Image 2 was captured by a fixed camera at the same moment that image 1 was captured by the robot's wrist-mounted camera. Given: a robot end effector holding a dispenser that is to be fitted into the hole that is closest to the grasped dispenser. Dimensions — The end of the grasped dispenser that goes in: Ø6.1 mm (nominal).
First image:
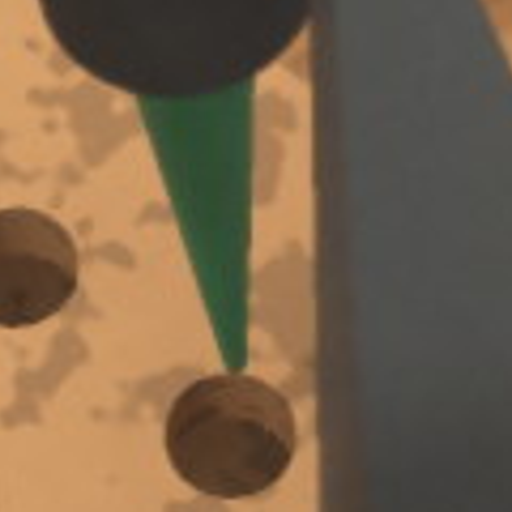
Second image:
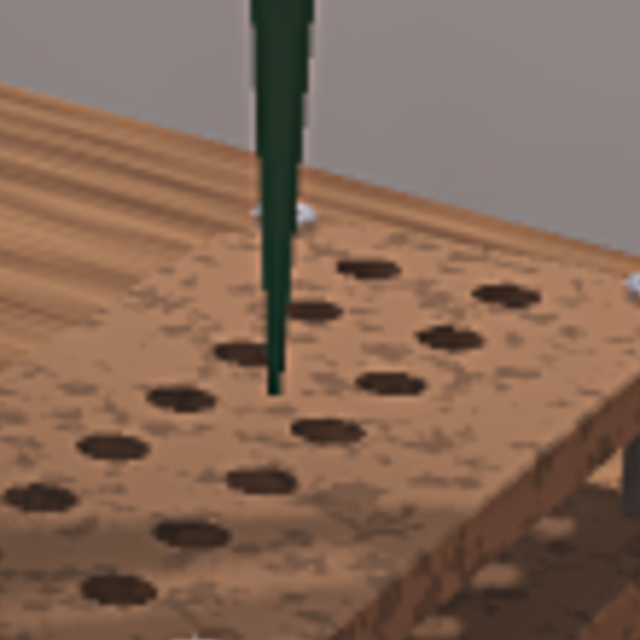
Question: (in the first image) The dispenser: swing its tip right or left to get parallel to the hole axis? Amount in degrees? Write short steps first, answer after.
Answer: Tip at [235, 361]
30 mm back along its center line: [196, 102]
If it were straight, that would be at [234, 98]
The difference has a component of 38.0 px left
At about 24.19 px/mm, that's 38.0 / 24.19 = 1.6 mm
Its tail end leans asin(1.6 / 30) = 3° that way, so its tip points right
So: 3 degrees left
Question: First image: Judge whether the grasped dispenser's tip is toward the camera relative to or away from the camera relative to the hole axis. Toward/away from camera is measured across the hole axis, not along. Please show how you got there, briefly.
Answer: The first image: tip at [235, 361], hole at [230, 434]
The second image: tip at [274, 393], hole at [262, 481]
Let g be the gap along the axis, d the offset away from the first image's camera, and s the offset to the right in the first image
s ≈ 0.2 mm
In the first image it looks 3.6 mm out along the axis: 0.34 g + 0.94 d = 3.6
In the second image it looks 7.8 mm out along the axis: 0.93 g + 0.1 d - 0.36 s = 7.8
Solving: g = 8.4 mm, d = 0.8 mm
So: away
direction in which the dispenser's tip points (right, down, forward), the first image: [0.05, 0.48, 0.88]
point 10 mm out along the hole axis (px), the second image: [266, 376]
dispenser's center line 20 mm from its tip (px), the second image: [279, 177]
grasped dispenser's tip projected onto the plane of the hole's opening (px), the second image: [271, 482]
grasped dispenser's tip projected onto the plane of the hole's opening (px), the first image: [235, 420]
